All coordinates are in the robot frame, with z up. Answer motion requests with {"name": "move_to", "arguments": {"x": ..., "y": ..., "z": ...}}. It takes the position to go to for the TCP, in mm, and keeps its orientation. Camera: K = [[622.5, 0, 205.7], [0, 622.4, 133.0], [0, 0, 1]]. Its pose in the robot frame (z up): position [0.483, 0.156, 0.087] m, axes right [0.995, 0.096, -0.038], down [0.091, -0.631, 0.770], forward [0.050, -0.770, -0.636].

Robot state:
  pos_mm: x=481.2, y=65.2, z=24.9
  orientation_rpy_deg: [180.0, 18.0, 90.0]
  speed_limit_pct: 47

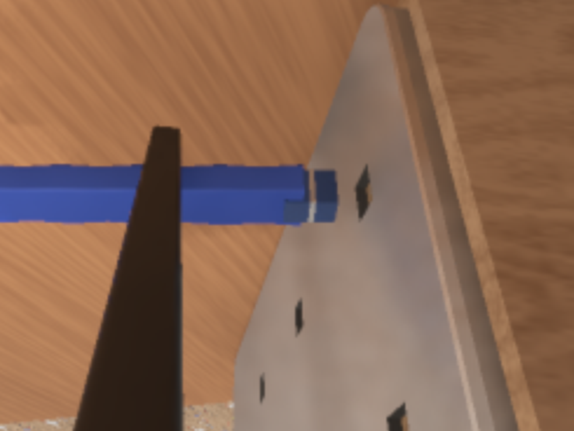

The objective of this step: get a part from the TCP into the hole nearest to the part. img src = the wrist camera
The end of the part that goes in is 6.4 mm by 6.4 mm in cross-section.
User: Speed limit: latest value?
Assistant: 47%

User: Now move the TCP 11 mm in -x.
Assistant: {"name": "move_to", "arguments": {"x": 470.2, "y": 65.2, "z": 24.9}}

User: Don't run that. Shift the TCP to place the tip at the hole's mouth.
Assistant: {"name": "move_to", "arguments": {"x": 484.5, "y": 69.2, "z": 26.7}}
